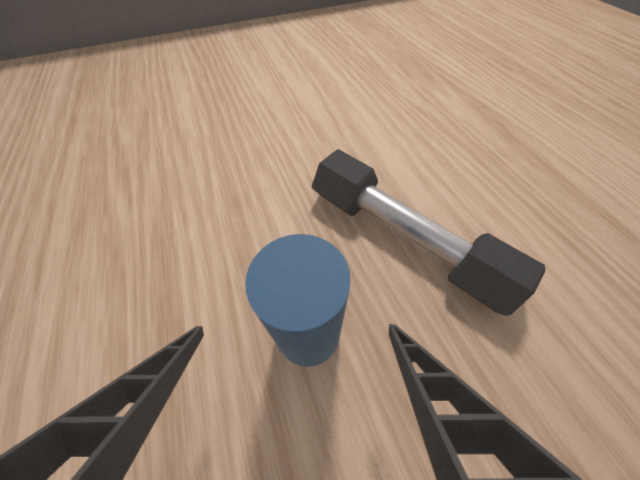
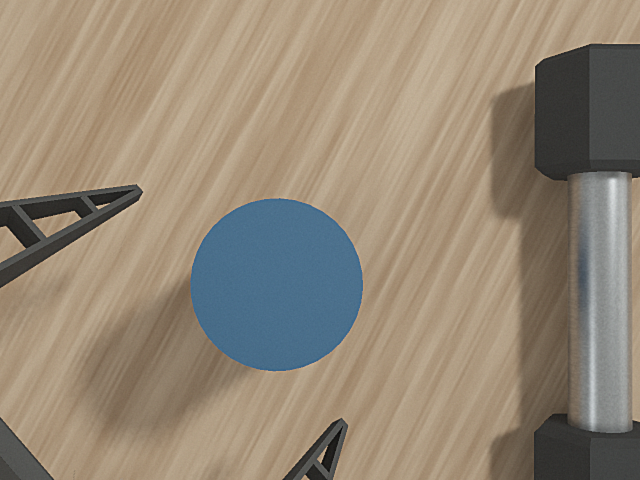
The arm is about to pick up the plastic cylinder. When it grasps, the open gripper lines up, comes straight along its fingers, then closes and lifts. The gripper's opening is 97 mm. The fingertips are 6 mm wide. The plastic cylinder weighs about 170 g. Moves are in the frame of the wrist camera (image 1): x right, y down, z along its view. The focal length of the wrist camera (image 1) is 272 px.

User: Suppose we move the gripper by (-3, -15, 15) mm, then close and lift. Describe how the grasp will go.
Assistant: It's held firmly, and lifts cleanly.

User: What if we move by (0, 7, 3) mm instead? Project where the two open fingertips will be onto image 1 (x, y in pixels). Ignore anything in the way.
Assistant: (205, 342) and (387, 341)

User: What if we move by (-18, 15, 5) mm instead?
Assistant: (173, 355) and (353, 354)
